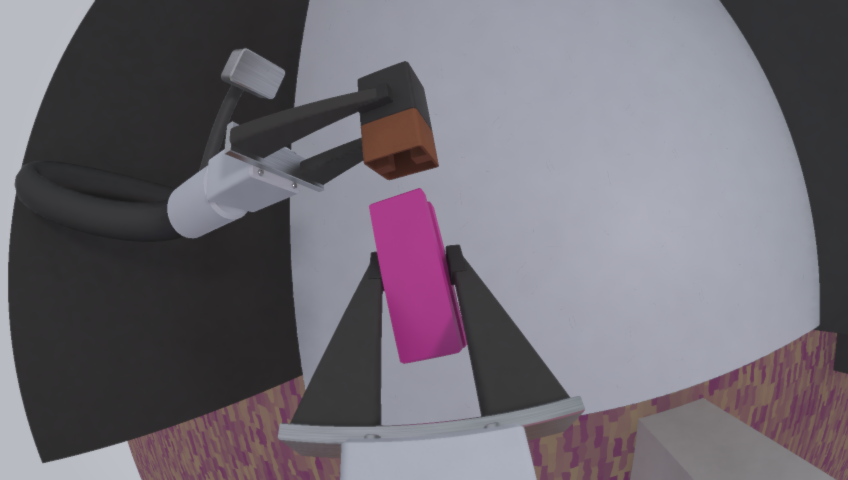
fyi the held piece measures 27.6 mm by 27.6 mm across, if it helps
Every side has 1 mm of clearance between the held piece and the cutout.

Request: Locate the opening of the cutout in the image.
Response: (403, 164)

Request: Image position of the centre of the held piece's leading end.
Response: (402, 204)

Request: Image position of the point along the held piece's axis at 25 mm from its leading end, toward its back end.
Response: (412, 249)

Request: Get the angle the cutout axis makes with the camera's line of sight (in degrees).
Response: 66

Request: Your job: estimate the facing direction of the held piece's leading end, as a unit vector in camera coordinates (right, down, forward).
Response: [-0.22, -0.93, 0.28]

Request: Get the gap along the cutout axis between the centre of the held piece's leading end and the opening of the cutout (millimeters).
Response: 21.6

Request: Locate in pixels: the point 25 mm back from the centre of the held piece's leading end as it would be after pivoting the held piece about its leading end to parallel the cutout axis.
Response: (409, 251)

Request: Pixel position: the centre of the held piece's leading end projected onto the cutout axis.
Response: (408, 202)

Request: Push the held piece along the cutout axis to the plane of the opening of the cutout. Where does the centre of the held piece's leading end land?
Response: (397, 167)

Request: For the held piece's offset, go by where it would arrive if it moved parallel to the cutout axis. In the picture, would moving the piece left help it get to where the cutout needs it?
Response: No

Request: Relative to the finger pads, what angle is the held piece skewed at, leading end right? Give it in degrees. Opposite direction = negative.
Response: -8

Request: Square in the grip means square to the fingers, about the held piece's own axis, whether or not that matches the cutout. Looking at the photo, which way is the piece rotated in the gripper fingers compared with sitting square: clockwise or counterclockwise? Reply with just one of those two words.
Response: counterclockwise

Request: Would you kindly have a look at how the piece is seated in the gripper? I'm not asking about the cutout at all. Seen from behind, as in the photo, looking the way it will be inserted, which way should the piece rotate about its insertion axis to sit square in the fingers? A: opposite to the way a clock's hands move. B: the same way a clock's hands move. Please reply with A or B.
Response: B

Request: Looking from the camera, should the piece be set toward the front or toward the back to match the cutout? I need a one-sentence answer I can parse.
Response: It should be set toward the front.

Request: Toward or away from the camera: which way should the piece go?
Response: Toward the camera

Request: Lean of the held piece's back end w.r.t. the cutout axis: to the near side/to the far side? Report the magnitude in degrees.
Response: 7° to the near side

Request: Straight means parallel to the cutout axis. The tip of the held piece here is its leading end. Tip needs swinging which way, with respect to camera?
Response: Toward the camera.

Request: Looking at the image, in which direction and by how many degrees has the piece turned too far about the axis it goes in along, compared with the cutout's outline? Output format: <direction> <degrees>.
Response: clockwise 5

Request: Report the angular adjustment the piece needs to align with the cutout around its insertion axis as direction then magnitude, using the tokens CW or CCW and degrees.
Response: CCW 5

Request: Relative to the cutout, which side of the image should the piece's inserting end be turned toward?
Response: Right

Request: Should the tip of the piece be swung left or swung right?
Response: It should be swung right.

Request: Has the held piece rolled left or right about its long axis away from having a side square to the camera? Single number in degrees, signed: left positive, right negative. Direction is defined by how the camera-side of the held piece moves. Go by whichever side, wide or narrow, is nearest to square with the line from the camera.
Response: 13
